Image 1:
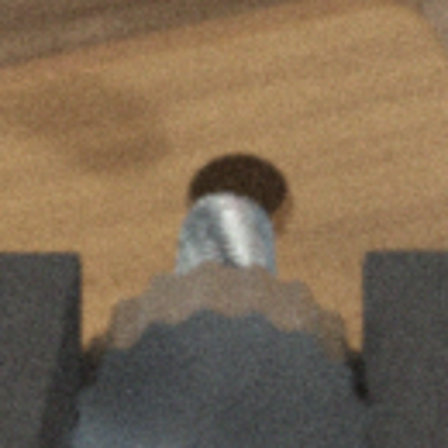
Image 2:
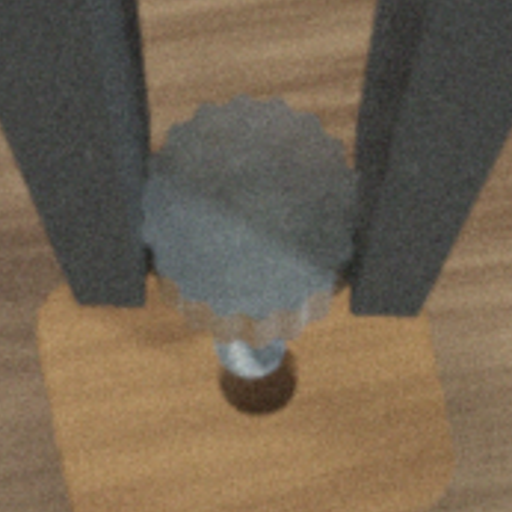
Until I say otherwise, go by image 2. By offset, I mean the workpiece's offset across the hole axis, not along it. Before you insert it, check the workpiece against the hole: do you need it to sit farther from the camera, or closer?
Closer
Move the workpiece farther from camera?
No
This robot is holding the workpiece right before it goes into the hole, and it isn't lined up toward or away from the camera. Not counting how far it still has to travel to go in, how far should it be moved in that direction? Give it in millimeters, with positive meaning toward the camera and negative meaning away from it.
+0.7 mm
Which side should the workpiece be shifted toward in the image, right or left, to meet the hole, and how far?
Right, 1.1 mm
